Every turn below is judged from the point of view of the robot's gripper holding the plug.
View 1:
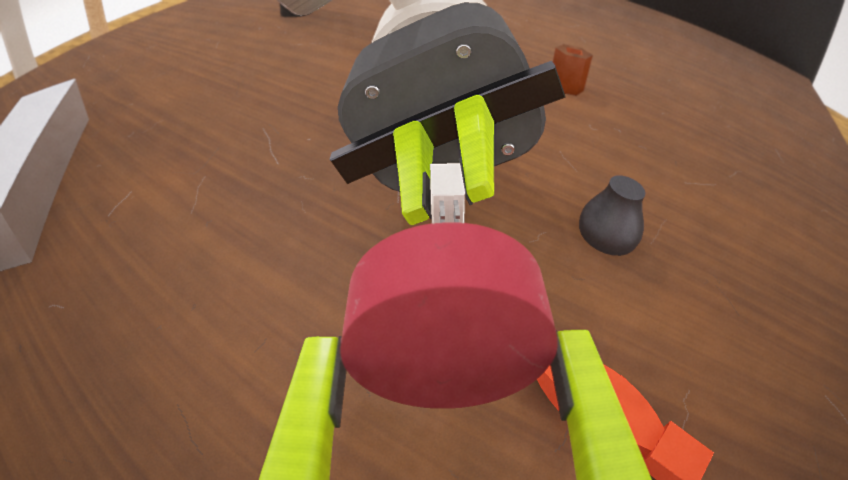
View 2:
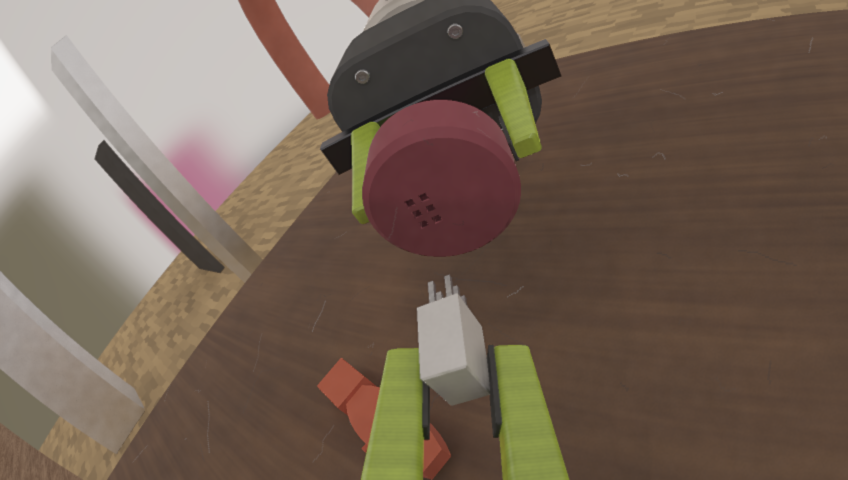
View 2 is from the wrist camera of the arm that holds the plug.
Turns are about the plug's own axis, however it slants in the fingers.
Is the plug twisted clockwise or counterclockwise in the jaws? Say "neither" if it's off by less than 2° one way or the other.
counterclockwise
